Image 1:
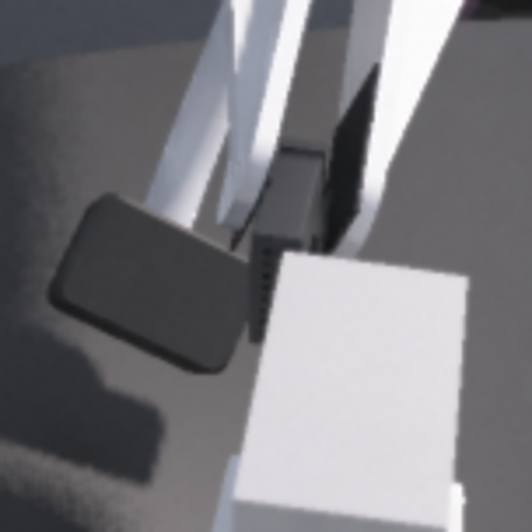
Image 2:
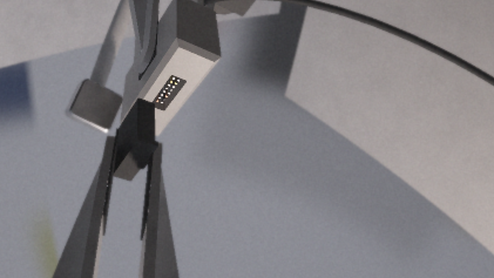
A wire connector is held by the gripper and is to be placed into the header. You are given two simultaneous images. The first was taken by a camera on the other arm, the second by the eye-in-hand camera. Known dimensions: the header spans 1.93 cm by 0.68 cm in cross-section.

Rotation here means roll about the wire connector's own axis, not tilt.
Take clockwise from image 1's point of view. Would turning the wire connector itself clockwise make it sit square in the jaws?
Yes
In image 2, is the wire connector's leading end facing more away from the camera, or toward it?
Away
